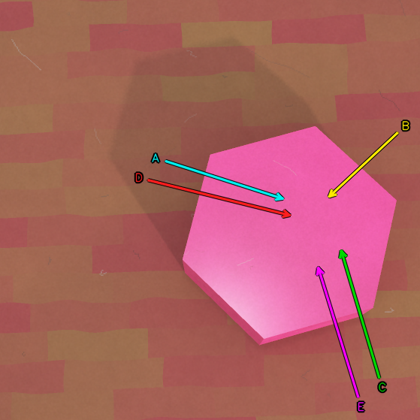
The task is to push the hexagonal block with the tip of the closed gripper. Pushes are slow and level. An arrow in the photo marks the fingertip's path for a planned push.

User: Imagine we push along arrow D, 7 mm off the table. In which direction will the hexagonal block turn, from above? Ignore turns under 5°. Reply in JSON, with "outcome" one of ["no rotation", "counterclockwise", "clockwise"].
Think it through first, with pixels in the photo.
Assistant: The push goes from [148, 180] to [289, 215].
In the photo, it goes mostly right.
The center of mass is at [286, 237]. Projected to the push's height, it's at [284, 242].
The push's line passes above the center of mass.
Pushing right, above the center of mass, turns it clockwise.
Answer: {"outcome": "clockwise"}
